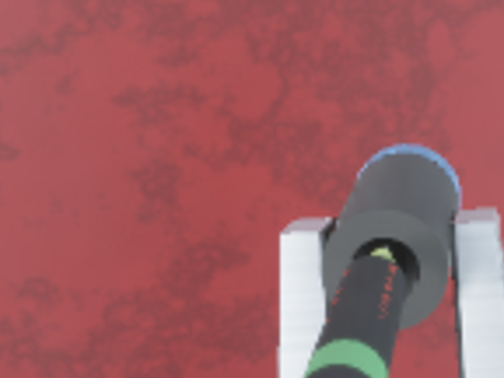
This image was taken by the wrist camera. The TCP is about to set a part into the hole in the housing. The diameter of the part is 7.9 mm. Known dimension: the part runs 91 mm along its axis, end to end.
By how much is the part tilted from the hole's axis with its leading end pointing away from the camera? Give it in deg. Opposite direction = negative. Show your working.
If it were straight, the part would be seen about 18° from end-on
It's seen about 15° from end-on
Its rear end leans 18 - 15 = 3° toward the camera, so its leading end points away from the camera
Final answer: +3
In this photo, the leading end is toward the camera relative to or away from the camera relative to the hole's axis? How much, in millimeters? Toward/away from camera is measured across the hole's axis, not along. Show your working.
Leading end at [384, 248], hole at [384, 271]
Gap along the axis ≈ 0.2 mm
Pushed straight in, it lands at [385, 247]
Its miss has a component of 22.4 px toward the camera
Scale that way ≈ 7.09 px/mm
Offset = 22.4 / 7.09 = 3.2 mm
Final answer: toward, 3.2 mm
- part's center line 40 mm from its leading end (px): [356, 343]
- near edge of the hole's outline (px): [394, 239]
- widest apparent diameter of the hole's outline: 71 px
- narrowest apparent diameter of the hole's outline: 67 px
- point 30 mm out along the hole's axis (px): [358, 356]
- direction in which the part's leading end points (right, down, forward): [-0.02, -0.16, 0.99]
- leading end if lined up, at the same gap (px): [384, 271]
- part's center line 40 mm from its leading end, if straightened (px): [347, 364]
